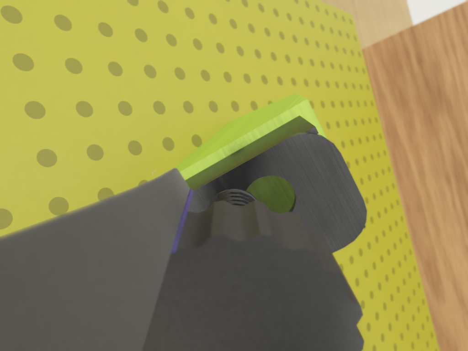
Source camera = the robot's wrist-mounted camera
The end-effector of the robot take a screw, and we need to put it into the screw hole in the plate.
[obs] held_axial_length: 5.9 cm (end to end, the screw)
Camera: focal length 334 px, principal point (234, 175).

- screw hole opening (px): (269, 200)
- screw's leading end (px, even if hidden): (234, 213)
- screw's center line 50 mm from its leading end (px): (237, 311)
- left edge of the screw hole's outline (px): (244, 205)
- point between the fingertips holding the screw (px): (234, 269)
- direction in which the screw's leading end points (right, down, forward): [-0.02, -0.32, 0.95]
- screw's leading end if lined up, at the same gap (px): (273, 211)
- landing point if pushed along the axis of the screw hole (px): (233, 201)
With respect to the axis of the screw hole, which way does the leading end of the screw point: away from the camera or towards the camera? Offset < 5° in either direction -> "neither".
neither
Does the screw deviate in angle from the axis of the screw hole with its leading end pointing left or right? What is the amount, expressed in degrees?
0°
